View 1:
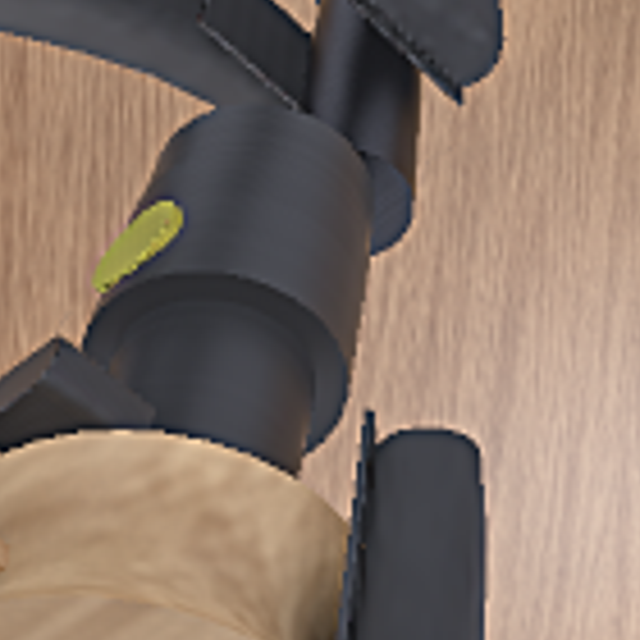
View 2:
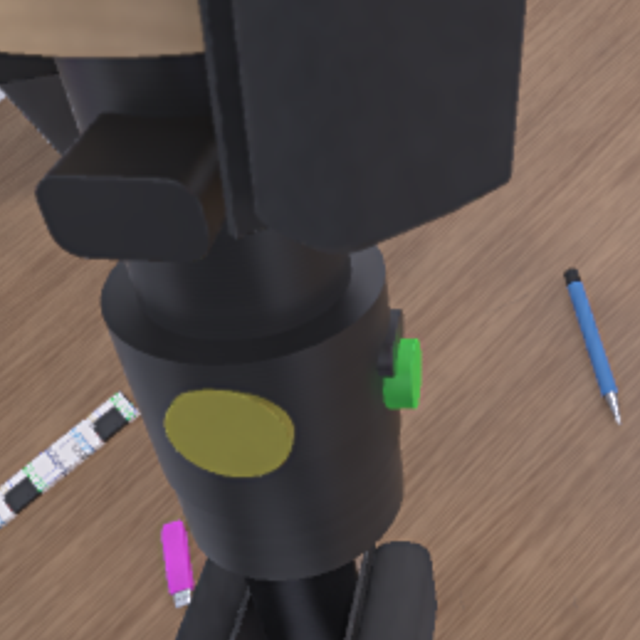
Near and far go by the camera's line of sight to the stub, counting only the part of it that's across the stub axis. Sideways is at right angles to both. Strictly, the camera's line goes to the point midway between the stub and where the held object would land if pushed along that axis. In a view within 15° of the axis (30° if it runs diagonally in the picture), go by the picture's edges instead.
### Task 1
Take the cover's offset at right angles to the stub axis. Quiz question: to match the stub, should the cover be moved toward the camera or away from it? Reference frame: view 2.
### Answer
Away from it

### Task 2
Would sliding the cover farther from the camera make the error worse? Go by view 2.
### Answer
No

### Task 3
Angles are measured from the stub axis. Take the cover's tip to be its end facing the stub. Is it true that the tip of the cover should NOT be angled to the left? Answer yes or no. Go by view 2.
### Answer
yes

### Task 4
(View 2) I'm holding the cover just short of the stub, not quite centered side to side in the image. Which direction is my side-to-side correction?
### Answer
Leftward.

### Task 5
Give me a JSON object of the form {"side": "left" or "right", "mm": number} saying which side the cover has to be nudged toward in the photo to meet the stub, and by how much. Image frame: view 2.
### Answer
{"side": "left", "mm": 1.9}

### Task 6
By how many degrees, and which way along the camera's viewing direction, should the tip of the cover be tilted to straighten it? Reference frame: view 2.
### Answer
2° toward the camera
